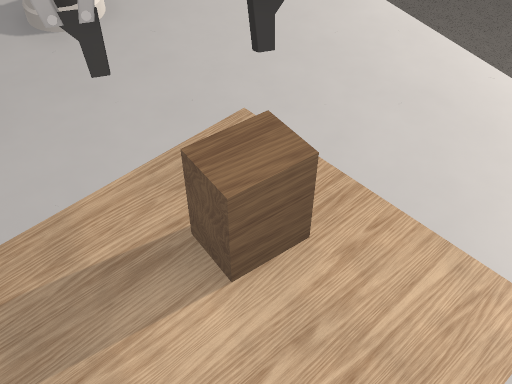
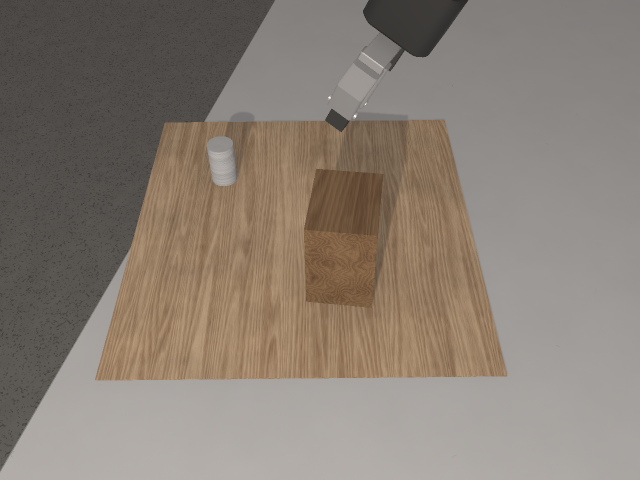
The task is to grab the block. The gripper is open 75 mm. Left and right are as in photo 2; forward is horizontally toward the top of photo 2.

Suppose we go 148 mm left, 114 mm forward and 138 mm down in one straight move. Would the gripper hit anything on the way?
No
